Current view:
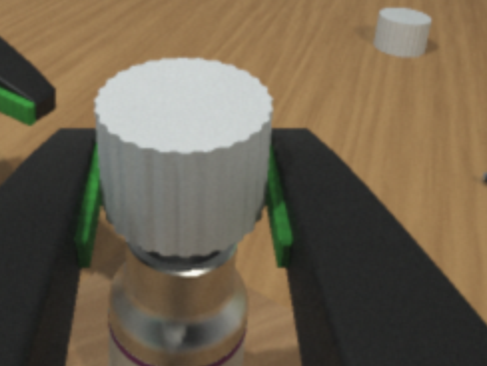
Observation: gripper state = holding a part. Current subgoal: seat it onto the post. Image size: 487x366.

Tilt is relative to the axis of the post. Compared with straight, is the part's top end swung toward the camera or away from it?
The top end is swung toward the camera.
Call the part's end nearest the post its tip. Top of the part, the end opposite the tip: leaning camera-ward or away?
Camera-ward
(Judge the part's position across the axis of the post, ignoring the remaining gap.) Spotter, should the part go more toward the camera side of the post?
No
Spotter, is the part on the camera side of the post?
Yes
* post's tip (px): (182, 231)
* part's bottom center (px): (183, 194)
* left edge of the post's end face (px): (128, 228)
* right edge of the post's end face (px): (236, 234)
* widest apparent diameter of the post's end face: 108 px
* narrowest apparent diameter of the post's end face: 74 px
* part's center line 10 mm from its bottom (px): (183, 147)
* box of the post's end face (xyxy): [127, 197, 235, 271]
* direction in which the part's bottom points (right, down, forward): [0.00, 0.90, 0.44]
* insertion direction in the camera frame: [-0.04, 0.92, 0.38]
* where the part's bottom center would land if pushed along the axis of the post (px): (181, 243)
